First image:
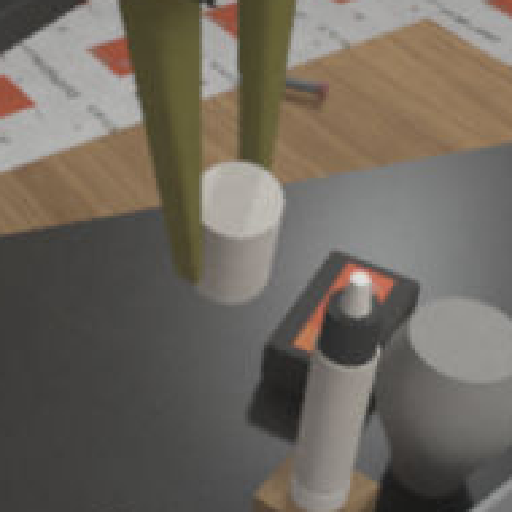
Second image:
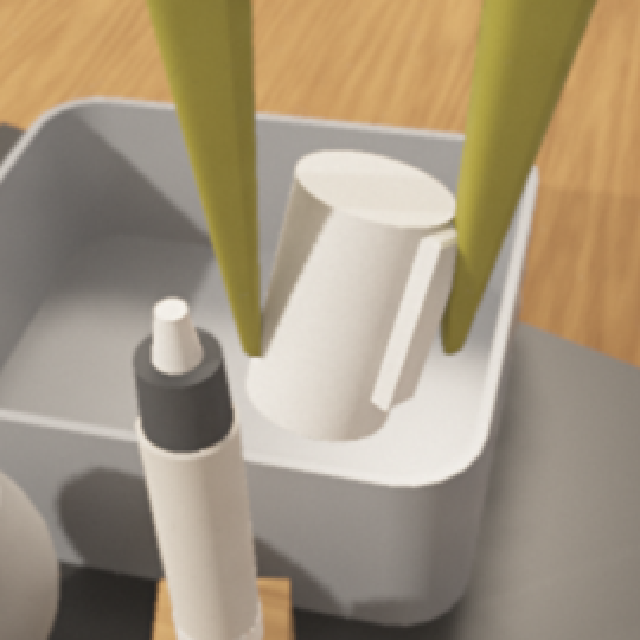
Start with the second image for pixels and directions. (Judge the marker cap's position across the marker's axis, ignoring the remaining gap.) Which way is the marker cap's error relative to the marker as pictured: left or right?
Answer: Right

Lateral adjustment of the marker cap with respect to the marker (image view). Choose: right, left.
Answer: Left

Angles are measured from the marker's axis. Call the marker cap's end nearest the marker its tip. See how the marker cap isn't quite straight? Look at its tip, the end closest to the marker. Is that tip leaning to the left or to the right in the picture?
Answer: Left

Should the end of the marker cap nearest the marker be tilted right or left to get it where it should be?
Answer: right

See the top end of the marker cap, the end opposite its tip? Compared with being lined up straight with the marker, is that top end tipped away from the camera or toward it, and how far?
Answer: Away from the camera, 10 degrees.

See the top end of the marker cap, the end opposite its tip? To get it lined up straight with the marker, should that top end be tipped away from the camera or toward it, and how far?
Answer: Toward the camera, 10 degrees.

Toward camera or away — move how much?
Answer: 26 mm away from the camera.

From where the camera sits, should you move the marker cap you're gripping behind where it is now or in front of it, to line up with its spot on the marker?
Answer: Behind

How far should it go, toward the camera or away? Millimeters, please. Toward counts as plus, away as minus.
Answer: -26 mm
